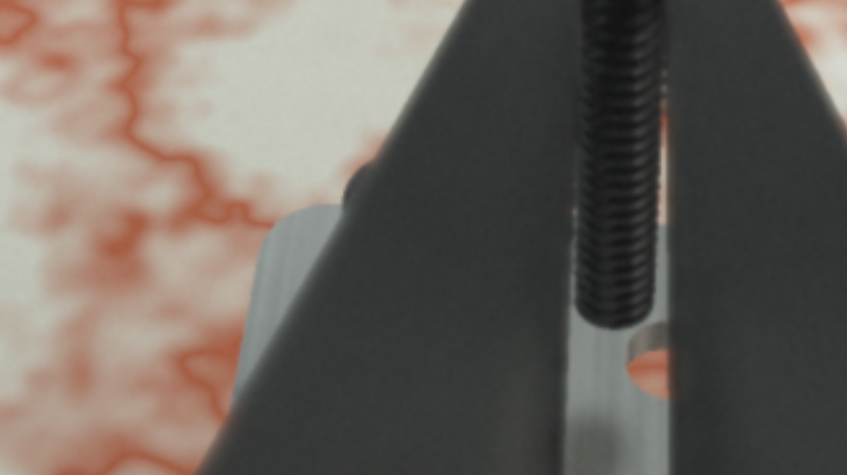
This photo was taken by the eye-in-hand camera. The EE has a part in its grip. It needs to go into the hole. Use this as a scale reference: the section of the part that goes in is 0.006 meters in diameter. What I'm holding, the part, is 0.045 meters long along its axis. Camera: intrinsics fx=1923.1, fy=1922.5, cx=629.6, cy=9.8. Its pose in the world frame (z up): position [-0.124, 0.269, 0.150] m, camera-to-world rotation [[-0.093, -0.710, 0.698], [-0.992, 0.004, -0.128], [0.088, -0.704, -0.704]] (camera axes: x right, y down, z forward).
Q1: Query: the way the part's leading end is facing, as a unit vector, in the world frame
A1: [-0.14, -0.05, -0.99]
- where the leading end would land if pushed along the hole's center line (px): (604, 377)
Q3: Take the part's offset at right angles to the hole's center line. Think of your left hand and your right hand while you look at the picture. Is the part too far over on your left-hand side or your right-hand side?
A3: It's too far over on the left-hand side.
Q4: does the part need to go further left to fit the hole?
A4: no
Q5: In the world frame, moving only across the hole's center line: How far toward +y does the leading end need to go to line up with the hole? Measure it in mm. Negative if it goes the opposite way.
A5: -5.2
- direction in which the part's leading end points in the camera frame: [-0.02, 0.80, 0.60]
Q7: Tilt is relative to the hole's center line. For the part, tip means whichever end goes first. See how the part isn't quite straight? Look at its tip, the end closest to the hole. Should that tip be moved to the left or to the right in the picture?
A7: Left
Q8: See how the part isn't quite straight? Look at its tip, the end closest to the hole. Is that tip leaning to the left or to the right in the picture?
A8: Right
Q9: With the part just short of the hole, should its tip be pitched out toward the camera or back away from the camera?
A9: Back away from the camera
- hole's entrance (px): (671, 359)
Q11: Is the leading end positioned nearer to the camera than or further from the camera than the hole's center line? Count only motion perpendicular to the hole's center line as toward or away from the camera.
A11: nearer
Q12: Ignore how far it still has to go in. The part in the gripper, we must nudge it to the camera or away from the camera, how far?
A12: Away from the camera, 2.5 mm.
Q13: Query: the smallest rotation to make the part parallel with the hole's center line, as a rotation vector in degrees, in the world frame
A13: [3, -8, 0]
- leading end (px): (614, 302)
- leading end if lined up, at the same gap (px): (684, 285)
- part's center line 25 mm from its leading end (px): (621, 27)
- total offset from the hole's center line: 5.4 mm
